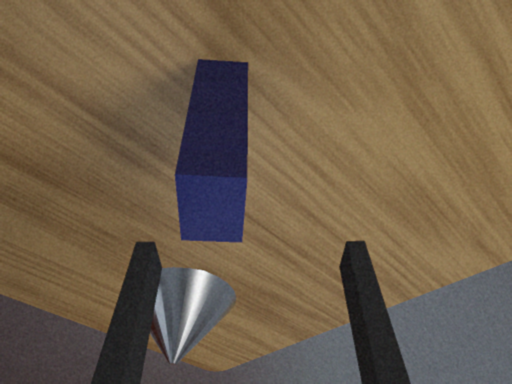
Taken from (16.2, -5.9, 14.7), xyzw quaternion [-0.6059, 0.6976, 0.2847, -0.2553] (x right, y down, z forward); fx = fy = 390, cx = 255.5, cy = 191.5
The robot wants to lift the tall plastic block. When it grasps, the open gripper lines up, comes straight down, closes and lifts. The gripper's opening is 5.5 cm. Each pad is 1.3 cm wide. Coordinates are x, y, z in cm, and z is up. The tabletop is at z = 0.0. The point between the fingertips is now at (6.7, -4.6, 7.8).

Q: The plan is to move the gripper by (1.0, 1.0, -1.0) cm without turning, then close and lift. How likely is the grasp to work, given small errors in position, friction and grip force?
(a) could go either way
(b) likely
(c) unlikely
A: a

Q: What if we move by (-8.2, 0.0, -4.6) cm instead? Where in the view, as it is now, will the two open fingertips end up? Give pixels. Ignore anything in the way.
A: (221, 274) and (324, 274)

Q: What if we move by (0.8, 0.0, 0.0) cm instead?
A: (150, 239) and (342, 238)

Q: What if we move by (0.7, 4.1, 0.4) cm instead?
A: (13, 264) and (204, 263)

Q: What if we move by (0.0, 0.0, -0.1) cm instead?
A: (159, 253) and (341, 252)
